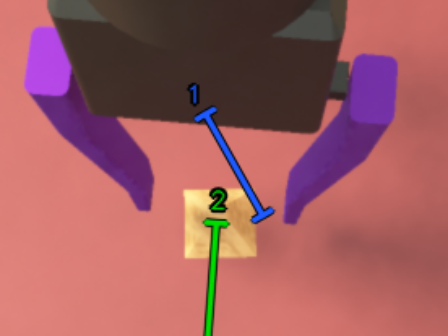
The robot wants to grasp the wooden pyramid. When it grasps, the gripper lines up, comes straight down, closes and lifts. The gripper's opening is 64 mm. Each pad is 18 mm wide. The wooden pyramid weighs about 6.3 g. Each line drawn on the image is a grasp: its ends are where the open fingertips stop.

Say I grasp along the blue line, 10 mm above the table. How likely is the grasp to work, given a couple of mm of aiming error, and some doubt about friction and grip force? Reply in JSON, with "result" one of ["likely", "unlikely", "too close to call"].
{"result": "unlikely"}
